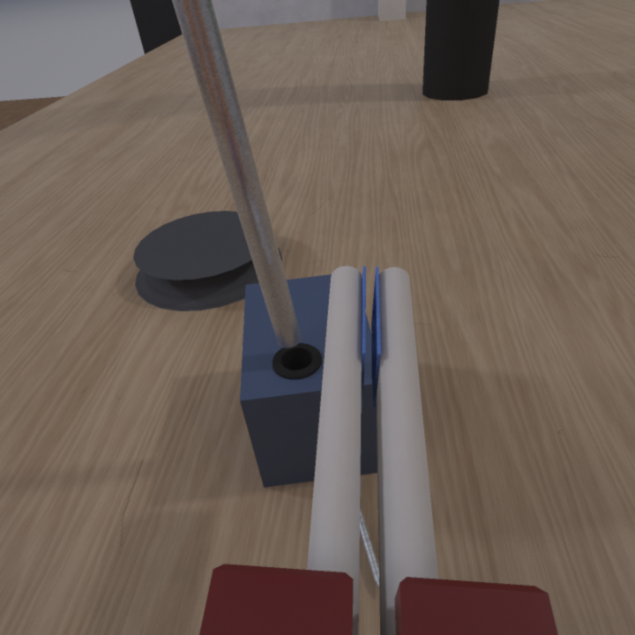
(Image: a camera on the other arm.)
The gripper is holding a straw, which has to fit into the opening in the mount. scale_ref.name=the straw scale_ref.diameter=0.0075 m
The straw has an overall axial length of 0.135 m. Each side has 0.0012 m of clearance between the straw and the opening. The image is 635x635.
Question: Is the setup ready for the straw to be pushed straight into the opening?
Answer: No. Swing the straw's top 6° right and 3° towards the camera, pivoting on its tip. Shift the straw 1 mm right and 2 mm towards the camera. Then slide it straight in.
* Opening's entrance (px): (296, 358)
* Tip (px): (289, 339)
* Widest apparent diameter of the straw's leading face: 25 px
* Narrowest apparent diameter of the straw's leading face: 15 px
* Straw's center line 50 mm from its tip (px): (244, 183)
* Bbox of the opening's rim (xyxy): [280, 348, 312, 370]
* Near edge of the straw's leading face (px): (290, 347)
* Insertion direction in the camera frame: [0.08, 0.78, 0.62]
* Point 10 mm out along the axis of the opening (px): (293, 334)
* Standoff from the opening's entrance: 6 mm
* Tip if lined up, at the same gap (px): (294, 343)
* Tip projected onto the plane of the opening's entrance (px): (292, 355)
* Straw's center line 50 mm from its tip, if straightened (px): (264, 183)
